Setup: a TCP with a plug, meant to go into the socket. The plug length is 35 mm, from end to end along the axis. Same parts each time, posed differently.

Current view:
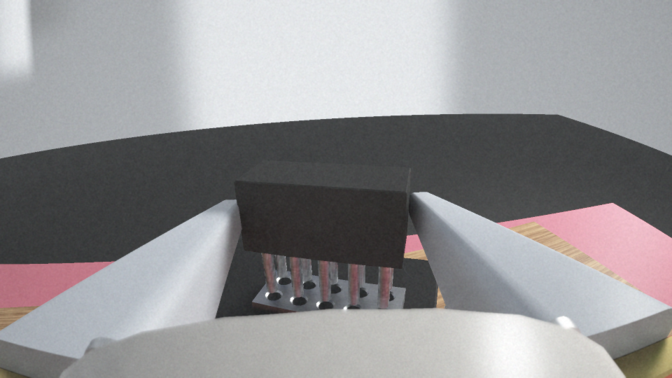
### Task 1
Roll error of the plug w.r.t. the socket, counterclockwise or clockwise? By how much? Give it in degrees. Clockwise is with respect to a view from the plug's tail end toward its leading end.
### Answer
counterclockwise, 3 deg
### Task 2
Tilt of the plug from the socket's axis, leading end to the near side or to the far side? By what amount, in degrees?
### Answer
0 deg
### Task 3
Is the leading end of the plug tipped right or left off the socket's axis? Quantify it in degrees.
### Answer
0 deg
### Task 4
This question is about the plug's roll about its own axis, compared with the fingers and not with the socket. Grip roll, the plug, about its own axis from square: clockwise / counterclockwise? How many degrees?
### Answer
clockwise, 16 deg
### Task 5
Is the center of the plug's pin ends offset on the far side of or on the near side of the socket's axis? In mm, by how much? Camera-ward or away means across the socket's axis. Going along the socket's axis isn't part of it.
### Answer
far side, 0.1 mm

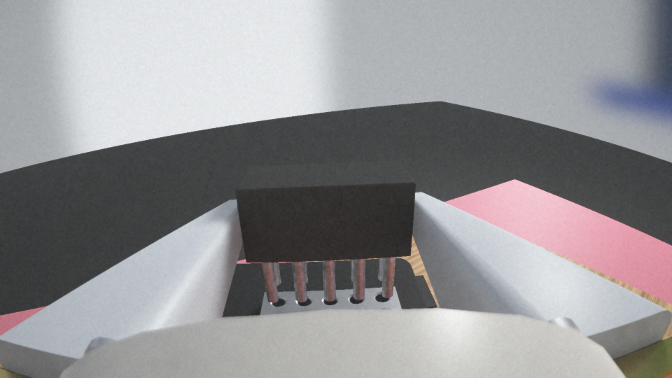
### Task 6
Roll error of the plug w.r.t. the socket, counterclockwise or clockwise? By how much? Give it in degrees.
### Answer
0 deg
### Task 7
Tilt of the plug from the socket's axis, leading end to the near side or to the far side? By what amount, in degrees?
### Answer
0 deg
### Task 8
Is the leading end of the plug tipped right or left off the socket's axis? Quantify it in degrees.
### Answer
0 deg
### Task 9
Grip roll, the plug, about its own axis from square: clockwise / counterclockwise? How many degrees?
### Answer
0 deg
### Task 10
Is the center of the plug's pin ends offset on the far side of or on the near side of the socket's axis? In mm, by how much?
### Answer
0.0 mm

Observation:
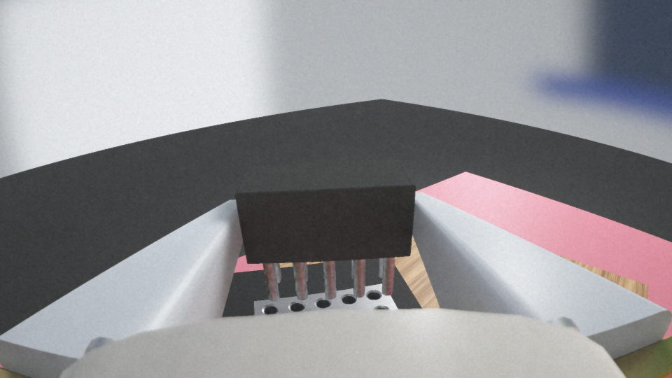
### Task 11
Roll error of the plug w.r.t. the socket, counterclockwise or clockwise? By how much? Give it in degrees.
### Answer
clockwise, 9 deg
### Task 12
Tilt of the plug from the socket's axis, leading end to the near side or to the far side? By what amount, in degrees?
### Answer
far side, 3 deg
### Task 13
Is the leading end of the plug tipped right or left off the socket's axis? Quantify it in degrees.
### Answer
0 deg
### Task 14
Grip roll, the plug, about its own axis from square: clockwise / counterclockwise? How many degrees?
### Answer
0 deg
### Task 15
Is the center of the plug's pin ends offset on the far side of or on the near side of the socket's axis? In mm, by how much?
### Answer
far side, 2.6 mm

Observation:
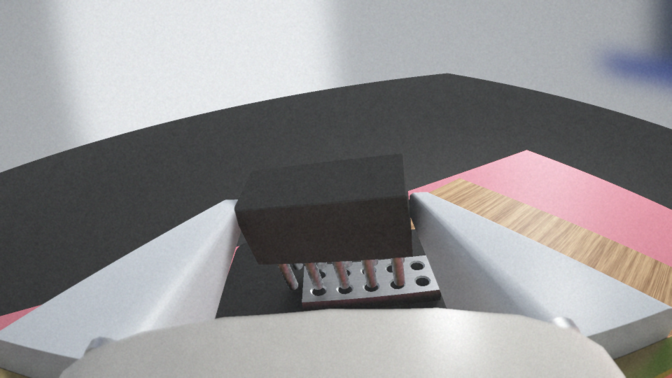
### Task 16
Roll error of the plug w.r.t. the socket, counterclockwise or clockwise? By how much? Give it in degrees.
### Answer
clockwise, 10 deg
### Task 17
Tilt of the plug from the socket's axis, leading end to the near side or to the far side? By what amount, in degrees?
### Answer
far side, 11 deg
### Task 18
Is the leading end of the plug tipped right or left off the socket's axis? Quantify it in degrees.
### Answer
right, 8 deg
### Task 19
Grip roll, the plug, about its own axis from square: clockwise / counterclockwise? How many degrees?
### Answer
clockwise, 9 deg
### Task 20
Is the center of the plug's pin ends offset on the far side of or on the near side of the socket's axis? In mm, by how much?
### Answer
near side, 2.9 mm

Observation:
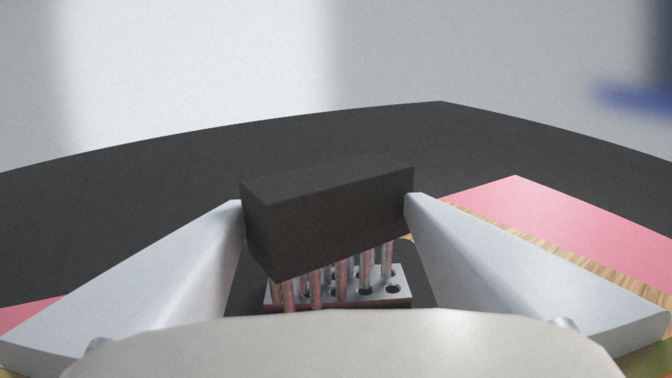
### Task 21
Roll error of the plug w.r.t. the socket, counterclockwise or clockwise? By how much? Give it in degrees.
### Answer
counterclockwise, 31 deg
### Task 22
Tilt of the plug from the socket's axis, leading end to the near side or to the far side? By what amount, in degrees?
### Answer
0 deg
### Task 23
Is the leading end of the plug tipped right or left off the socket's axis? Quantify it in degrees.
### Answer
0 deg
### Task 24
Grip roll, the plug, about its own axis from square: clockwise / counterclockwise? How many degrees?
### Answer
counterclockwise, 31 deg
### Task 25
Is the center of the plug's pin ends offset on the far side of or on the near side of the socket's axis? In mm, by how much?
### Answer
near side, 4.0 mm

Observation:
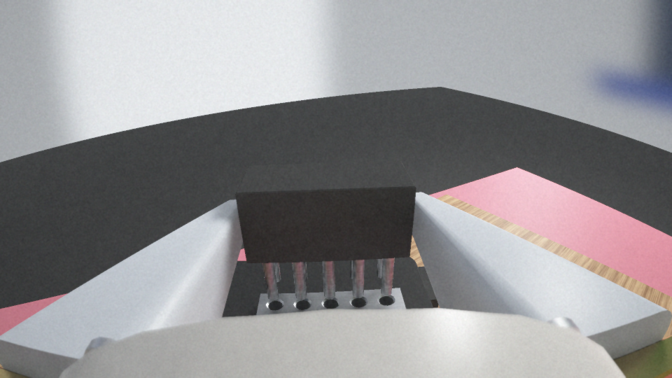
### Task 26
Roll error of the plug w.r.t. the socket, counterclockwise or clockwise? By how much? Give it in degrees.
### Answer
0 deg
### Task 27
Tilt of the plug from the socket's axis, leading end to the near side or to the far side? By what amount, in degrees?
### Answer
far side, 1 deg
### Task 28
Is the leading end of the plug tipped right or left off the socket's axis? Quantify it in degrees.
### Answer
0 deg
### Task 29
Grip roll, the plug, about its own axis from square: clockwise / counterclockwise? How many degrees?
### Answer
0 deg
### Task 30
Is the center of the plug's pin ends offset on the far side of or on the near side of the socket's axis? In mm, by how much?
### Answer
far side, 8.0 mm

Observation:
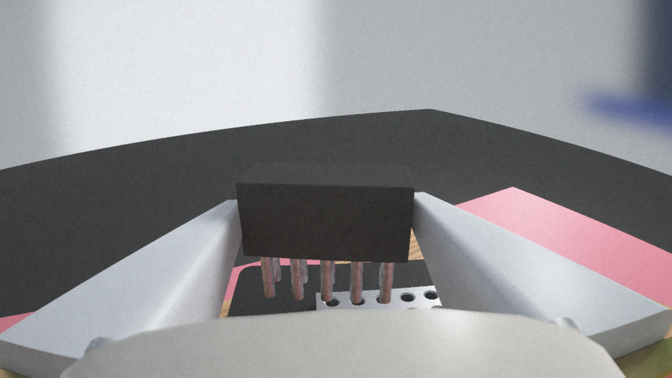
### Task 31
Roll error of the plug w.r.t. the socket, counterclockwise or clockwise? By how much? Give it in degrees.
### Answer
clockwise, 8 deg
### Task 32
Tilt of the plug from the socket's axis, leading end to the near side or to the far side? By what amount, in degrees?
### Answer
0 deg
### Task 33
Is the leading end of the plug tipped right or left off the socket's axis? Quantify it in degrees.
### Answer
0 deg
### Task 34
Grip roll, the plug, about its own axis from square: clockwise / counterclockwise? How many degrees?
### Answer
clockwise, 7 deg
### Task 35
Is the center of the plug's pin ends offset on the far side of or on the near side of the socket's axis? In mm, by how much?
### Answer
near side, 3.9 mm

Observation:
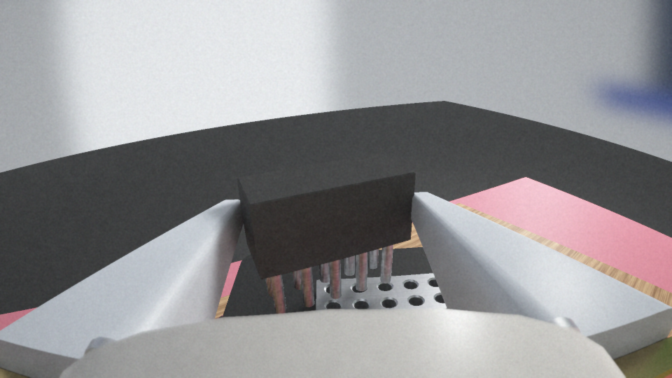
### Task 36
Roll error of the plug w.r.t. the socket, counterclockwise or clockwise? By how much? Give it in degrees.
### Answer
counterclockwise, 21 deg
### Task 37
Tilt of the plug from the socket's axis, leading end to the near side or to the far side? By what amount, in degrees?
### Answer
far side, 2 deg
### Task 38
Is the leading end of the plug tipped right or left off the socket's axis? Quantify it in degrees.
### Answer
0 deg
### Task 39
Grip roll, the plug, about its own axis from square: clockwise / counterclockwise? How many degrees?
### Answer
counterclockwise, 21 deg
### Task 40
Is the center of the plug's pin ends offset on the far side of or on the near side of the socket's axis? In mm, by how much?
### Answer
near side, 1.5 mm
